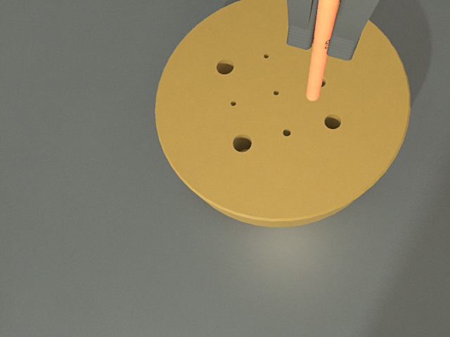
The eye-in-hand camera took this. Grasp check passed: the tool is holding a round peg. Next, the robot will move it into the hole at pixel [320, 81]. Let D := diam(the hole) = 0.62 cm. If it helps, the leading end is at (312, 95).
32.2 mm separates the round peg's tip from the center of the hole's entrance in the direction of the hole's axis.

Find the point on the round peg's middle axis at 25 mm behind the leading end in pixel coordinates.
(318, 64)

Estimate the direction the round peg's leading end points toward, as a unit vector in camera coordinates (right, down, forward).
[0.17, 0.27, 0.95]

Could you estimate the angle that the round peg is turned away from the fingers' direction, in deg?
17 degrees

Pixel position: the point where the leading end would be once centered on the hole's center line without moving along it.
(328, 46)

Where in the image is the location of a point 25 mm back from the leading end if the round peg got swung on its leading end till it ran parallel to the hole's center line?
(319, 64)

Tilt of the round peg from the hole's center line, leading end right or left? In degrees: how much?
Right, 1 degree

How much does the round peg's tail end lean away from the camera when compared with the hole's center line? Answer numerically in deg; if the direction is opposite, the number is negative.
0

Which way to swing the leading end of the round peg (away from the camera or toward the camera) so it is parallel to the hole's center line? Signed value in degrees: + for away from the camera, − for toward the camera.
0

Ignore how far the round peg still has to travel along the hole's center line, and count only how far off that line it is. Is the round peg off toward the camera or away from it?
toward

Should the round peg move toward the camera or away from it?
away
